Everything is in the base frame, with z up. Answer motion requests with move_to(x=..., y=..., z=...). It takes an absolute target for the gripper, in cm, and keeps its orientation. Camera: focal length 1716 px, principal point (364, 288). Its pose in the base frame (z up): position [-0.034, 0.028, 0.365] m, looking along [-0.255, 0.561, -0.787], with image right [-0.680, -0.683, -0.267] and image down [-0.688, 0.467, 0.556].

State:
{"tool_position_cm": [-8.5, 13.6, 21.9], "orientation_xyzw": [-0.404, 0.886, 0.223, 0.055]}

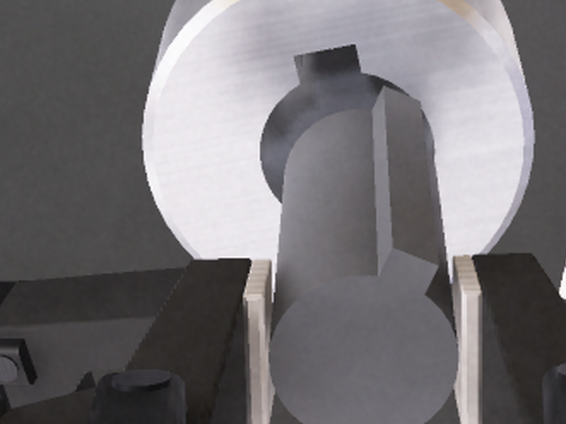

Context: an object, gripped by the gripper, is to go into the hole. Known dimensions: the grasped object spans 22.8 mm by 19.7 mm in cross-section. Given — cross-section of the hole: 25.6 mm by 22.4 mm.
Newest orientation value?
[-0.404, 0.886, 0.223, 0.055]
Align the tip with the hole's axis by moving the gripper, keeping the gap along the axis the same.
move_to(x=-8.1, y=13.5, z=21.9)
